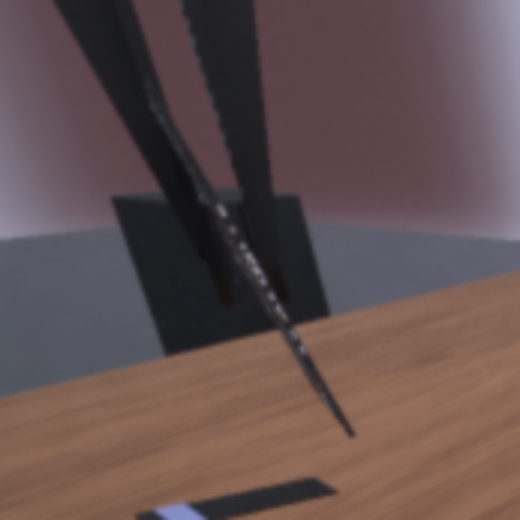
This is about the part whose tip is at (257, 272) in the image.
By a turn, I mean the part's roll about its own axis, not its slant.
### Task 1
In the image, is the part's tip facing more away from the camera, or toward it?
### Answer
toward
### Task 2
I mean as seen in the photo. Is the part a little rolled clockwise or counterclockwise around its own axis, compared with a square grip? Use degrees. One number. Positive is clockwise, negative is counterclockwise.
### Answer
-12
